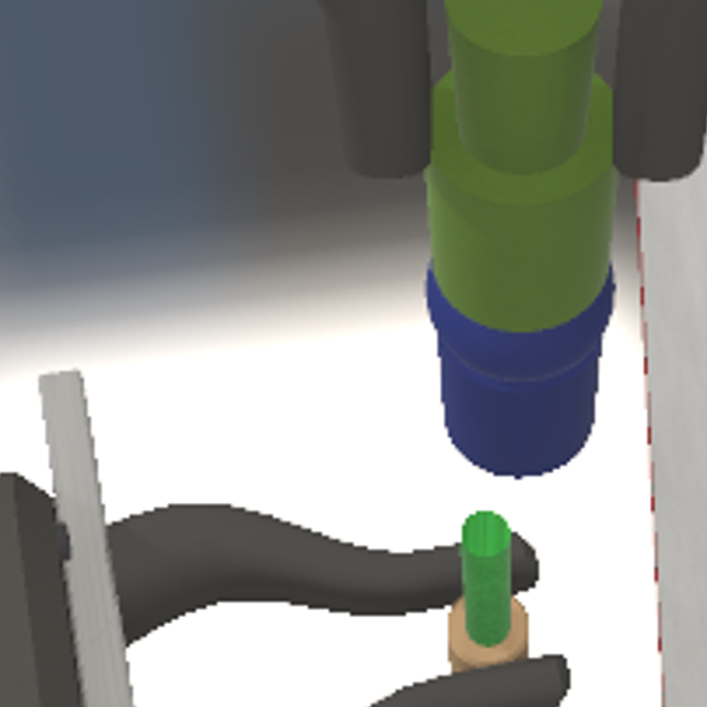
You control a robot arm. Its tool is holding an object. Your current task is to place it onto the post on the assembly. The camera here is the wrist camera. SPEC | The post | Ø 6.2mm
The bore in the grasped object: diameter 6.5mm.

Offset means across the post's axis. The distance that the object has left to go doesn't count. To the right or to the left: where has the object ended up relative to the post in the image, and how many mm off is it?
To the right, 3.9 mm
